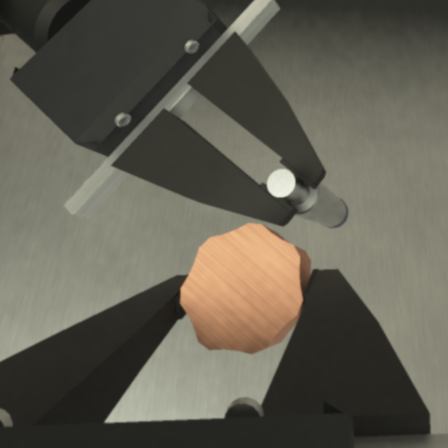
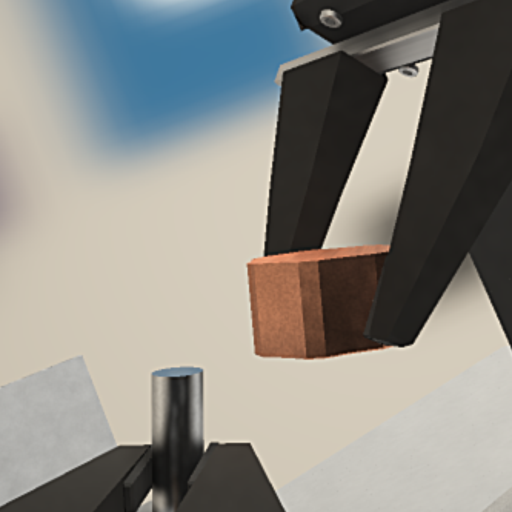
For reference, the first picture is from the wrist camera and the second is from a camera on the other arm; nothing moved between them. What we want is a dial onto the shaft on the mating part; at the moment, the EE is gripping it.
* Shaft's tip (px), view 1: [281, 183]
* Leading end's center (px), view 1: [261, 287]
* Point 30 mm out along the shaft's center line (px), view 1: [249, 165]
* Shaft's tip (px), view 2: [177, 371]
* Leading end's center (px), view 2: [334, 341]
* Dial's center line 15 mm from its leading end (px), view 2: [327, 261]
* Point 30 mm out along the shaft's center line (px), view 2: [175, 193]
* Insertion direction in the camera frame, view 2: [0.02, 1.00, -0.05]
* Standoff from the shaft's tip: 2.1 mm
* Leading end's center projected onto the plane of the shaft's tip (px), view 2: [334, 352]
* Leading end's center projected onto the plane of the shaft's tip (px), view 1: [263, 287]
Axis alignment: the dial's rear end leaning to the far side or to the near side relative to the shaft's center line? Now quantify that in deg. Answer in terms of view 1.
0 deg
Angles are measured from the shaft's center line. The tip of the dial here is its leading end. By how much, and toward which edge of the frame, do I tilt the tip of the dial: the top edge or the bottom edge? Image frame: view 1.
4° toward the top edge
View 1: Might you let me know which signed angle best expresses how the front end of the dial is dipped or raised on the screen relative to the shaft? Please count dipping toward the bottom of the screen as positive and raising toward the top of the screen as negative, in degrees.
+4°
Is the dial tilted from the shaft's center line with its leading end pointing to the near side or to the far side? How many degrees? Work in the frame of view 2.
Far side, 1 deg
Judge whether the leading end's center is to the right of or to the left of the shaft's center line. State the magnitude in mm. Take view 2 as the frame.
Right, 27.5 mm
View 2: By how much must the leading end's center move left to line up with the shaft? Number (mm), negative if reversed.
27.5
